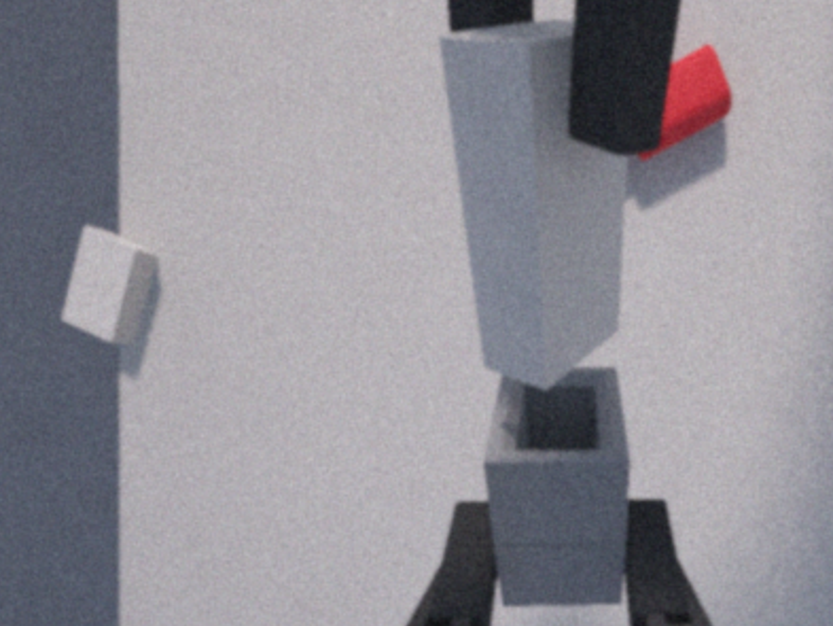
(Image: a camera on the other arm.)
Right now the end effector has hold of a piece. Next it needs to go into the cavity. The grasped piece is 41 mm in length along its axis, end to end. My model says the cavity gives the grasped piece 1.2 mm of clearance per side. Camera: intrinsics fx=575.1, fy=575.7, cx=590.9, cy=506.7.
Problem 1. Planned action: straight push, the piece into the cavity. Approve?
Not yet. Swing the piece's tail end 6° away from the viewer, pivoting on its tip. Turn it 33° anticlockwise, as seen from its tail end. Shift the piece 2.0 mm away from the viewer. Then guide it straight in.

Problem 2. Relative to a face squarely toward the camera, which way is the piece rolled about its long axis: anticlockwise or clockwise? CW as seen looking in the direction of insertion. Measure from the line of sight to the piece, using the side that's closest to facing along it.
Clockwise

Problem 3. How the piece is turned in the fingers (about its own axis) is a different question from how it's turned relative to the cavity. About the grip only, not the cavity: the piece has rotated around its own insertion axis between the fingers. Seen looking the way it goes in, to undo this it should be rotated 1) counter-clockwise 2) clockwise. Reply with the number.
2

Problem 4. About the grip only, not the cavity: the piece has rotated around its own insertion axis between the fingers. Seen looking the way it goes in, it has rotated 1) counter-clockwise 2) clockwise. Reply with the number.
1

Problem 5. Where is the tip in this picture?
[554, 349]

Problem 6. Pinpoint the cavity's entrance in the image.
[558, 407]

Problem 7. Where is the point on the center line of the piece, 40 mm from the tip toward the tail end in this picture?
[542, 42]

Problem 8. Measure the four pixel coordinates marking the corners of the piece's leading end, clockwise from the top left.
[484, 368], [561, 314], [618, 331], [546, 391]

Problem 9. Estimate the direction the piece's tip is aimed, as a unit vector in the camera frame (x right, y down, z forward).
[-0.01, 0.71, 0.70]

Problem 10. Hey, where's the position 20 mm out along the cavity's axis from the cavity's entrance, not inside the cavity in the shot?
[554, 297]

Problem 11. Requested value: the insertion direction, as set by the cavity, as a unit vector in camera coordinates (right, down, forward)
[-0.01, 0.78, 0.63]

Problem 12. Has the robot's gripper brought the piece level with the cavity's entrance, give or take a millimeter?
No

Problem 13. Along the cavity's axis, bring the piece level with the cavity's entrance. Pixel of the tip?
[556, 413]

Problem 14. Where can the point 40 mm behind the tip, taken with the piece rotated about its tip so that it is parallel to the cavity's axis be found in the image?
[543, 40]

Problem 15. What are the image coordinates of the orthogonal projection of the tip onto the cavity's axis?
[556, 344]
